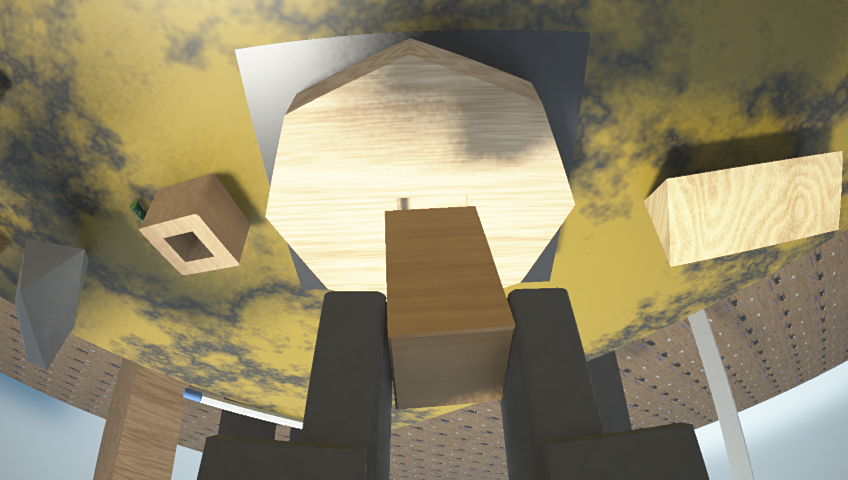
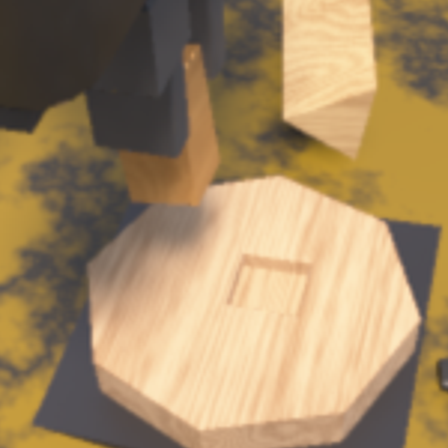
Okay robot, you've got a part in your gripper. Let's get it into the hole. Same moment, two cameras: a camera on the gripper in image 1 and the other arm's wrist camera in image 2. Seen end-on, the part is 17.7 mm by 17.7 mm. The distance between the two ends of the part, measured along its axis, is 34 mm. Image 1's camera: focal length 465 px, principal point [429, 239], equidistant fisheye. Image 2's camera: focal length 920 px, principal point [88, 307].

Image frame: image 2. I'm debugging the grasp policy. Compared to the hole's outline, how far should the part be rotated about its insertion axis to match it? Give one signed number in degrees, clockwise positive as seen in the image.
-2.0°

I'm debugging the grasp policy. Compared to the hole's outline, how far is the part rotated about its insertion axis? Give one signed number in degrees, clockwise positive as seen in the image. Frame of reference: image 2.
2.0°

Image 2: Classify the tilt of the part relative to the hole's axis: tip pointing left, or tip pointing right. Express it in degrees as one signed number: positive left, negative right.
-5.5

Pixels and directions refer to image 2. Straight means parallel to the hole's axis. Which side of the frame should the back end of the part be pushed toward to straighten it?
Right

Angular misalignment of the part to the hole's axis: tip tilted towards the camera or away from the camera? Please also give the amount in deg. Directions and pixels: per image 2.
towards, 6.6°

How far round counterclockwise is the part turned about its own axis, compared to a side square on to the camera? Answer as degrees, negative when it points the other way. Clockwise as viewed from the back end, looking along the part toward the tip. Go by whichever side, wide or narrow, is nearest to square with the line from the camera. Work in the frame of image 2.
-26.5

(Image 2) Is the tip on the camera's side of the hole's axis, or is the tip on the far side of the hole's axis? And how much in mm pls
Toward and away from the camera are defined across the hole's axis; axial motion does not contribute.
far side, 6 mm
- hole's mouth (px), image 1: [434, 224]
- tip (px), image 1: [430, 244]
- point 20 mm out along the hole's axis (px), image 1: [436, 274]
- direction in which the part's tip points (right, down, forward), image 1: [-0.09, -0.56, 0.82]
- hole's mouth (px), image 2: [268, 281]
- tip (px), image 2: [176, 182]
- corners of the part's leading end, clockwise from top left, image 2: [156, 160], [220, 162], [198, 207], [132, 202]
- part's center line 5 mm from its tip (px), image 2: [173, 166]
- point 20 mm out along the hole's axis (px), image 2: [268, 230]
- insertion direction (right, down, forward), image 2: [0.15, 0.63, 0.76]
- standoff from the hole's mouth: 34 mm
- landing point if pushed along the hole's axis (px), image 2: [186, 270]
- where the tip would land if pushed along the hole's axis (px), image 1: [428, 157]
